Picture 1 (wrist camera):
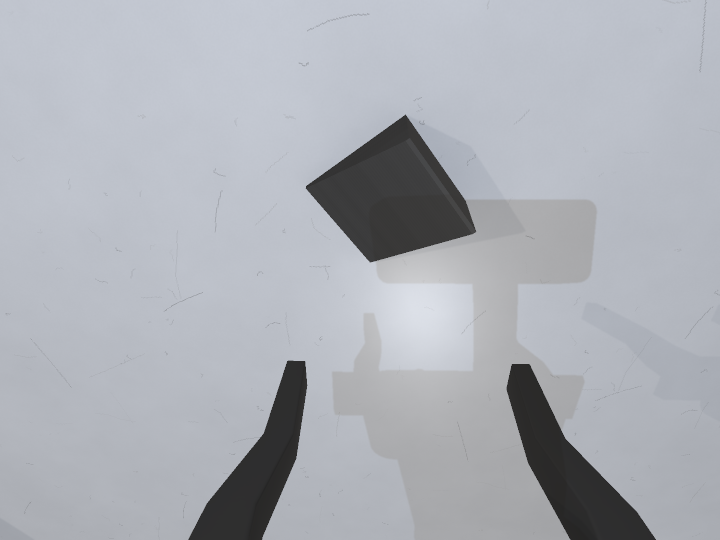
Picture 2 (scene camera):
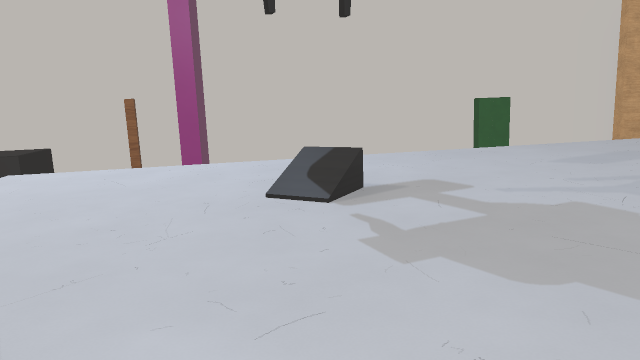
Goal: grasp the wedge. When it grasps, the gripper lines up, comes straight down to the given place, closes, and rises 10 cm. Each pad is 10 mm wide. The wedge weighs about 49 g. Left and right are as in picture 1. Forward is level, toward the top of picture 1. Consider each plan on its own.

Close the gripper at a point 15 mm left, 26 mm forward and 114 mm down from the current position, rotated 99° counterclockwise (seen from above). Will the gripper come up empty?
Yes

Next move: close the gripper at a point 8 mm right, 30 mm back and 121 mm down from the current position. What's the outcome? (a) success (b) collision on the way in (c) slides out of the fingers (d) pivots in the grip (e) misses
c

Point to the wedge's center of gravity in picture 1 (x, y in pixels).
(400, 193)
